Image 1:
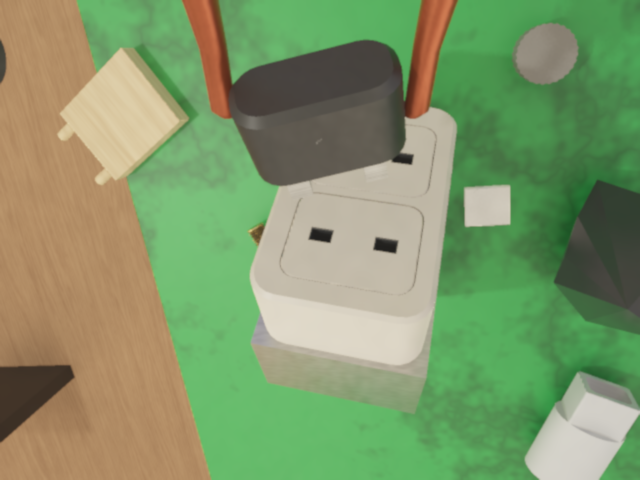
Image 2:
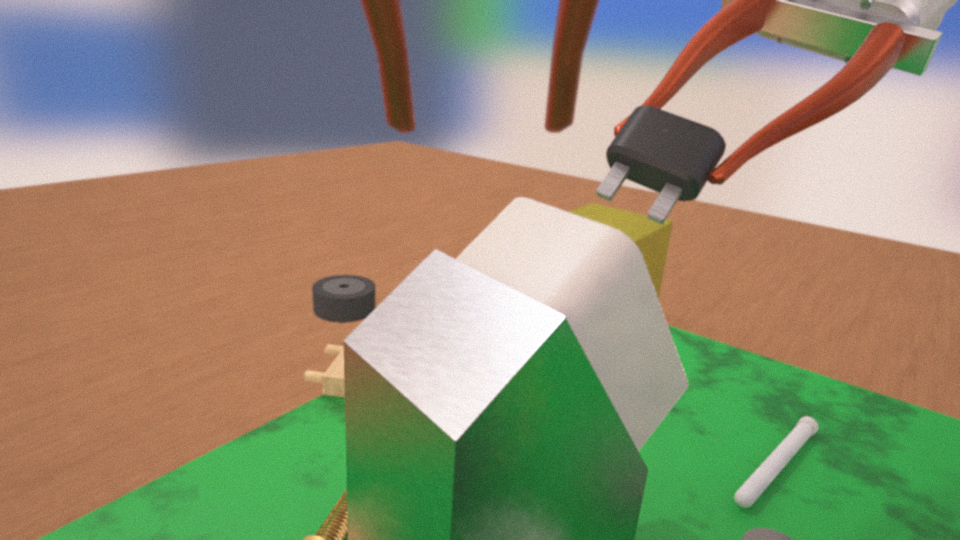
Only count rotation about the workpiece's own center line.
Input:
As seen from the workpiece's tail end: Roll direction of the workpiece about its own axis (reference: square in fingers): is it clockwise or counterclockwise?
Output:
counterclockwise

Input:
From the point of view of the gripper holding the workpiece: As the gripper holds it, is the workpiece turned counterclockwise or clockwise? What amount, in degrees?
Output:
counterclockwise, 9°

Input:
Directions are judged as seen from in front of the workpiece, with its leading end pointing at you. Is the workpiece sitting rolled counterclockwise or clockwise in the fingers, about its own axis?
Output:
clockwise
